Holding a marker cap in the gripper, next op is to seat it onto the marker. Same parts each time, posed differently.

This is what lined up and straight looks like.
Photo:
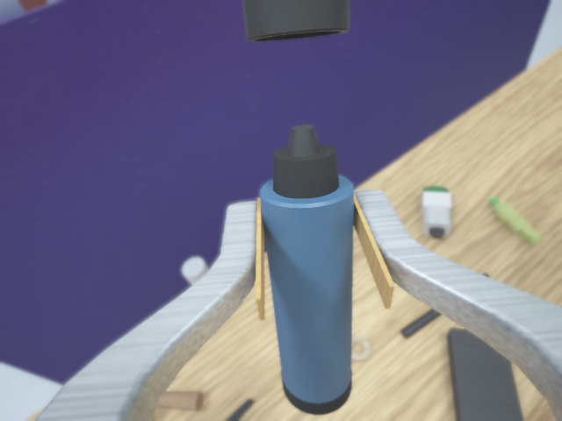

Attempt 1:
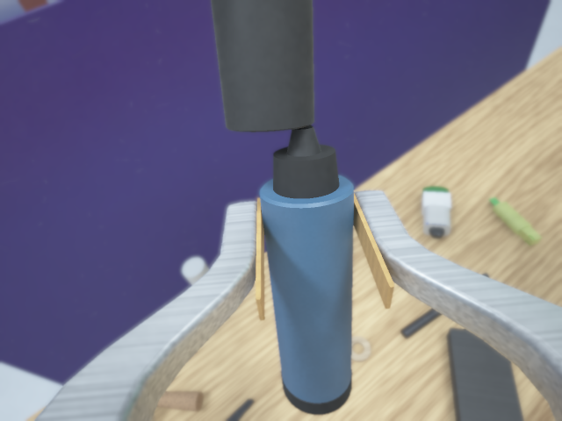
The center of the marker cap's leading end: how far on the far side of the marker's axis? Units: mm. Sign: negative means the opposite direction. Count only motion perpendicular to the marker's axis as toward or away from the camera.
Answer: 2

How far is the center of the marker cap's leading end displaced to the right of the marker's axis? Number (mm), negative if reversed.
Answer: -7

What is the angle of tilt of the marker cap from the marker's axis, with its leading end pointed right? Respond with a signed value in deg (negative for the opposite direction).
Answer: -2

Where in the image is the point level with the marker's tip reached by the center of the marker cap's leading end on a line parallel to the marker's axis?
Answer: (270, 127)

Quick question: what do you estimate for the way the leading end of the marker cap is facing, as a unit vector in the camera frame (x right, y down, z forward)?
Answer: [0.06, 0.92, 0.39]

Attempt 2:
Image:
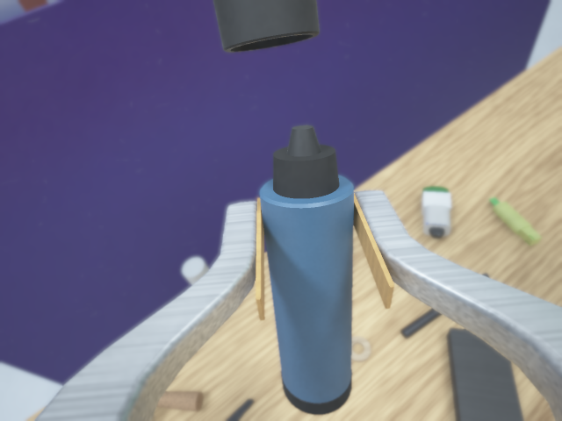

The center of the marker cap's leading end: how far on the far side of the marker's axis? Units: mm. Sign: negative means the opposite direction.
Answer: 3

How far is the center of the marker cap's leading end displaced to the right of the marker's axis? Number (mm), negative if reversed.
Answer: -5

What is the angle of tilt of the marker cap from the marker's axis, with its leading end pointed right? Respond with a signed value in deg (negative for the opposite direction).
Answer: 4

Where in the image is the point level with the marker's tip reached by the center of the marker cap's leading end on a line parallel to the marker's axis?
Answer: (278, 126)

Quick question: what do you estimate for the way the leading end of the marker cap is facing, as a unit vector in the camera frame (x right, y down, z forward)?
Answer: [0.16, 0.91, 0.38]

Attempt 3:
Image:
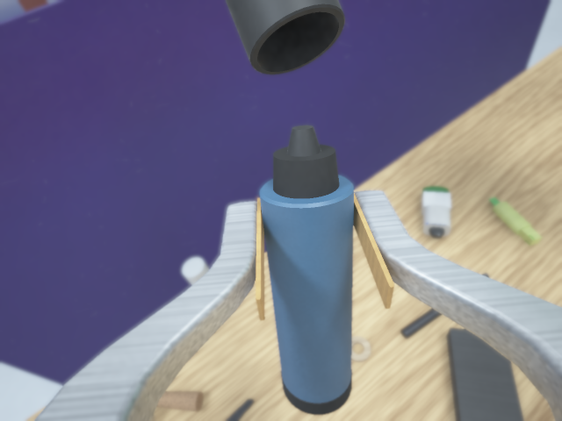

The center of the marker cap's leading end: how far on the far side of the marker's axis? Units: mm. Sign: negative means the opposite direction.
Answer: 0

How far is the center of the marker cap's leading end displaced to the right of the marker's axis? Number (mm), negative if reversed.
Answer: 0

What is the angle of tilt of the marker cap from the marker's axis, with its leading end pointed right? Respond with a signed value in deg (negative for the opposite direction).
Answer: 19

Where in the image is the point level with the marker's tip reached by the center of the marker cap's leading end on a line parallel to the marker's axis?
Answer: (302, 127)

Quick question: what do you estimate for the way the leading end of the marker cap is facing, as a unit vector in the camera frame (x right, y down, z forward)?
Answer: [0.37, 0.93, -0.06]

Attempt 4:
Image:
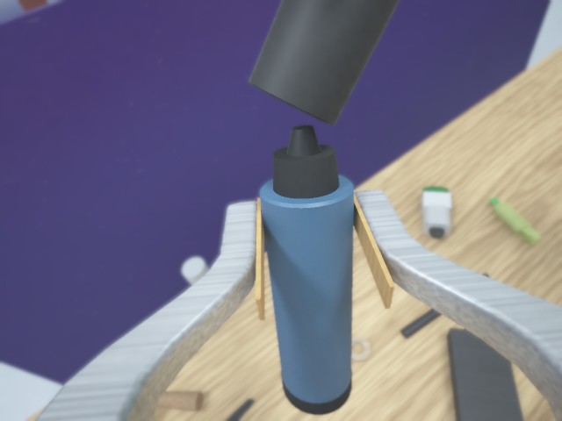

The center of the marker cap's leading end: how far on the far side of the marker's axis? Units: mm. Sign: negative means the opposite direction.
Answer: -1

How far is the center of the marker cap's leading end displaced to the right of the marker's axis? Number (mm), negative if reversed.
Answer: -2

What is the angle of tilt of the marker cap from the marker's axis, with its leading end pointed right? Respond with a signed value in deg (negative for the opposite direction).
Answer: -30

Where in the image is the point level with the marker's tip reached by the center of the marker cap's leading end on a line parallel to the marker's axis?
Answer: (293, 129)

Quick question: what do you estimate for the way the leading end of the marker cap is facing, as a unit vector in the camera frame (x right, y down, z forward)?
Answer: [-0.43, 0.84, 0.32]

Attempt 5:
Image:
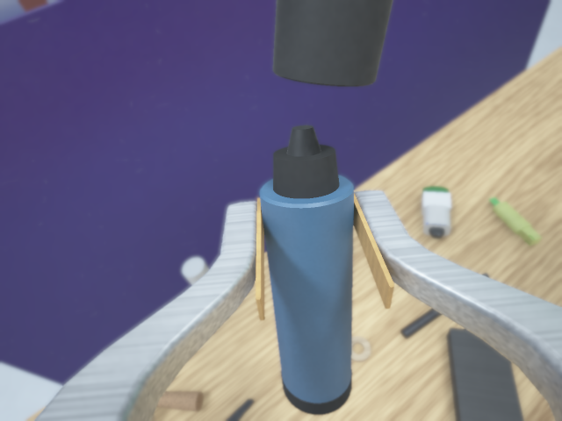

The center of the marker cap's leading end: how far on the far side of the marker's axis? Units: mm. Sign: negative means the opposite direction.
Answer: -3

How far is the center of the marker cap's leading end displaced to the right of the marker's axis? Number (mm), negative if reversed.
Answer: 4

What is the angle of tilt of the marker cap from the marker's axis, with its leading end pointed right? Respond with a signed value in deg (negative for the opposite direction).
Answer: -10

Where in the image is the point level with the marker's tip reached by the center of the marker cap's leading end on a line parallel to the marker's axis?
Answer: (324, 128)

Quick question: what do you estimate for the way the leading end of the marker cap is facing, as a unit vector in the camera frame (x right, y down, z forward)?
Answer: [-0.07, 0.84, 0.53]

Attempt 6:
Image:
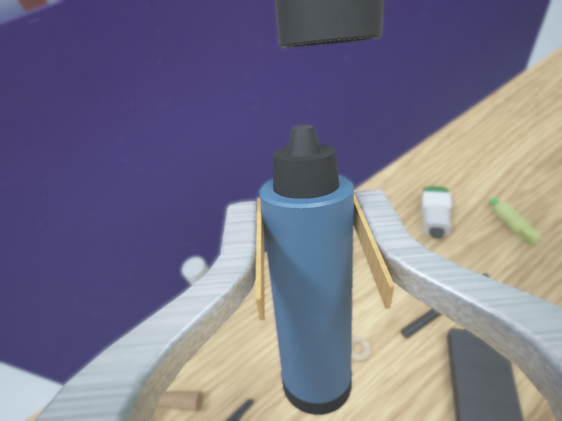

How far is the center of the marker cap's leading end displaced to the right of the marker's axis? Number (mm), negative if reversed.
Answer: 6

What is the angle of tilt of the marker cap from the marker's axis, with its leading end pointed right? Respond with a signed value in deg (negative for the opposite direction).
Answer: 0

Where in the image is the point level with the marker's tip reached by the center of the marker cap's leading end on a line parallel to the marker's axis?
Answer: (330, 124)

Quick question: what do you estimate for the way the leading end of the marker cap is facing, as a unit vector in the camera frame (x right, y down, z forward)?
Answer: [0.08, 0.90, 0.43]

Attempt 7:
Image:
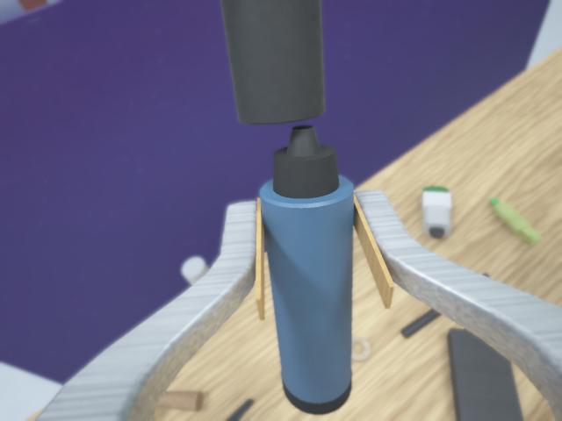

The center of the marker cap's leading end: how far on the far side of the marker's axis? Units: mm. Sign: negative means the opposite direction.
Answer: 4

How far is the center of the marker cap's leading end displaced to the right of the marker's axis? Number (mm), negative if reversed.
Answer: -4

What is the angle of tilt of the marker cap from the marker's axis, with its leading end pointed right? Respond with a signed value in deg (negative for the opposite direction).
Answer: 1

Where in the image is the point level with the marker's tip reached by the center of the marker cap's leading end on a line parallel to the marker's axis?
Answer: (282, 125)

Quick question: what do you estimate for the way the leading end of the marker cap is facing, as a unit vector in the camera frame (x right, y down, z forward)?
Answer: [0.10, 0.90, 0.42]
